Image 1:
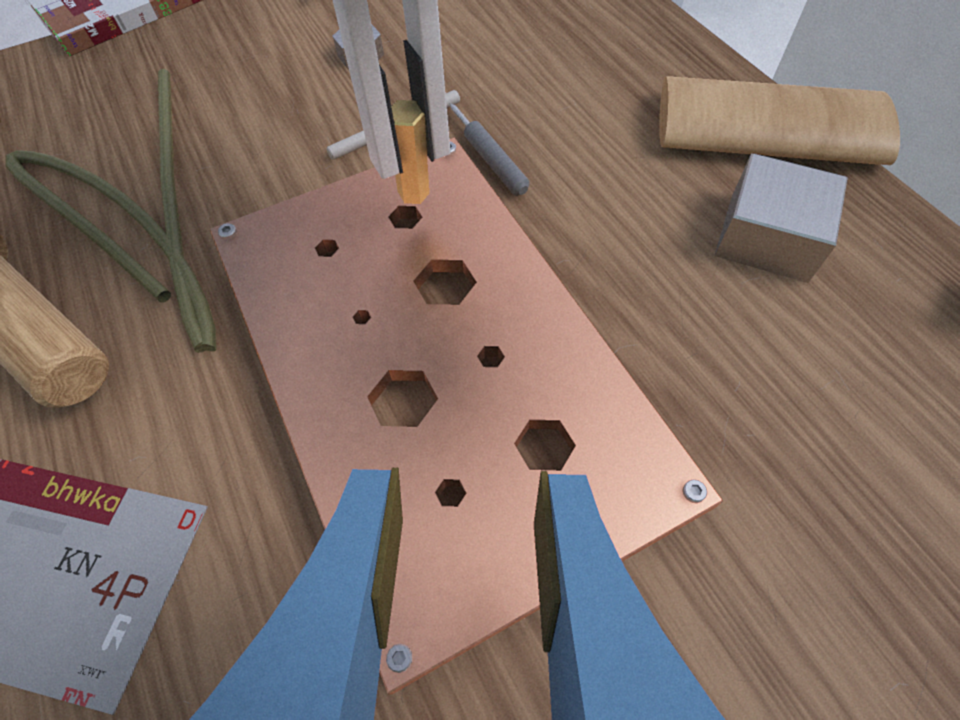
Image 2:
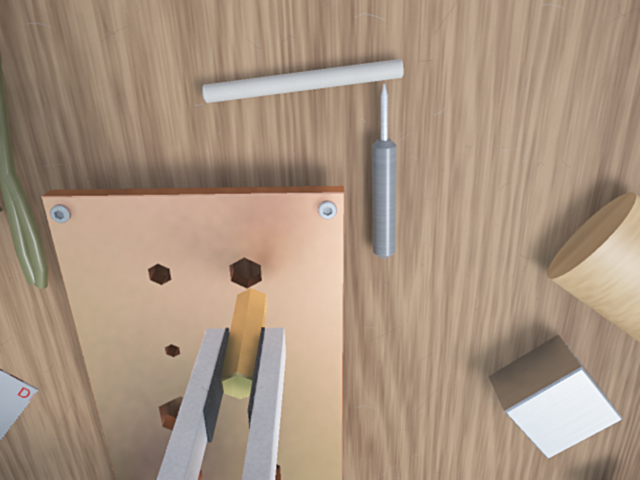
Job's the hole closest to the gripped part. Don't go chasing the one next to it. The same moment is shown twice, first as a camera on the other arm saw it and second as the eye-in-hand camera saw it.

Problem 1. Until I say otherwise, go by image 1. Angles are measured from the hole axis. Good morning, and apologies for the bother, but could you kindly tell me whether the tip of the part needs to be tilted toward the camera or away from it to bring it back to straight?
Toward

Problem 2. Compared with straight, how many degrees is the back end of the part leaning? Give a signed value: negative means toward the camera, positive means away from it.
-8°

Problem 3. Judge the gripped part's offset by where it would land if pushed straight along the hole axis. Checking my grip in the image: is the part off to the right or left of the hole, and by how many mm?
Right, 4 mm

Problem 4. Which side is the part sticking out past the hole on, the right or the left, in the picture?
right

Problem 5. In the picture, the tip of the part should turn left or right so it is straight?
right

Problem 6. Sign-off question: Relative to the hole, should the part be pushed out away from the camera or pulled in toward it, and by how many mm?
Out away from the camera, 2 mm
